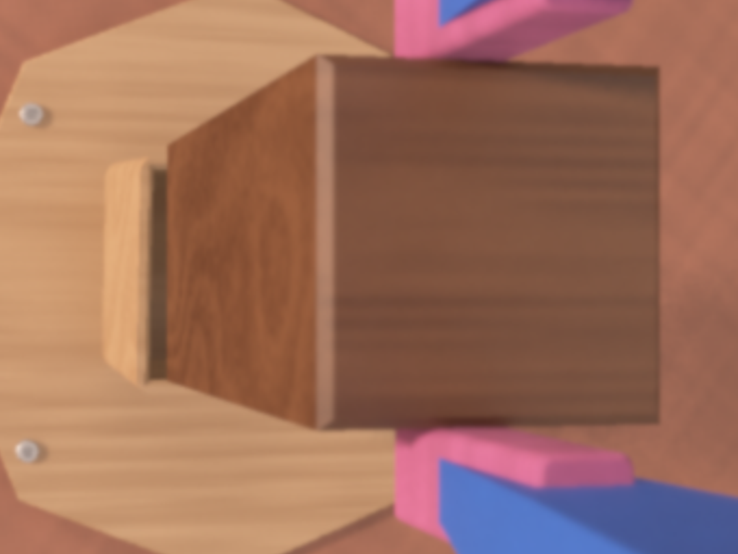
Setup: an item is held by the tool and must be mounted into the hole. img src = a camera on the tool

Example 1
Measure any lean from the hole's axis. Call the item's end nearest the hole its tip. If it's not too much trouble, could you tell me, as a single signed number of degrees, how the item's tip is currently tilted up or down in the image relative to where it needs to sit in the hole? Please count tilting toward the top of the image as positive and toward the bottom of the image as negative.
-4.2°
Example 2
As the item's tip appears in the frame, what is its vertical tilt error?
Tip tilted down
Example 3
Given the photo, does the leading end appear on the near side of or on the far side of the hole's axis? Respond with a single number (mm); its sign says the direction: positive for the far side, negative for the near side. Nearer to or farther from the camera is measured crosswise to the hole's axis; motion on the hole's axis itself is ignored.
-3.2
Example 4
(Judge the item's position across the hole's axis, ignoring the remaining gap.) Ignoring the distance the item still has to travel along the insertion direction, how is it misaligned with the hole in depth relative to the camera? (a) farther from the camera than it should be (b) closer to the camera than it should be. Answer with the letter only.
b
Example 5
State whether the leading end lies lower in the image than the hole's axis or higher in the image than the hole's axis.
higher
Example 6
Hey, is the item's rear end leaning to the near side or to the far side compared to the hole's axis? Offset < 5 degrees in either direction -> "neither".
neither
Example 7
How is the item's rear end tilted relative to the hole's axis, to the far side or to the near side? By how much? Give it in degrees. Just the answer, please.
1.5 degrees to the near side
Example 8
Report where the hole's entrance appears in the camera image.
(253, 276)
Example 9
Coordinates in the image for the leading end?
(278, 264)
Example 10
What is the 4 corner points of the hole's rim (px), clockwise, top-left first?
(153, 169), (356, 174), (349, 379), (149, 381)
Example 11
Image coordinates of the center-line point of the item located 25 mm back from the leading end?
(331, 259)
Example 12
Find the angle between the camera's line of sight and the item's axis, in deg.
16.6
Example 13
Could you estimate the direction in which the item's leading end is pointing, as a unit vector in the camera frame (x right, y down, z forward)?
[-0.18, 0.00, 0.98]
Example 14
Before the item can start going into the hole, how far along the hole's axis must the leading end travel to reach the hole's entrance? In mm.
22.5 mm
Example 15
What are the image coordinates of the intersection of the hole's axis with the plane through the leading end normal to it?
(294, 285)
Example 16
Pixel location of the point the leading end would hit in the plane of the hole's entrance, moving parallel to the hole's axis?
(239, 257)
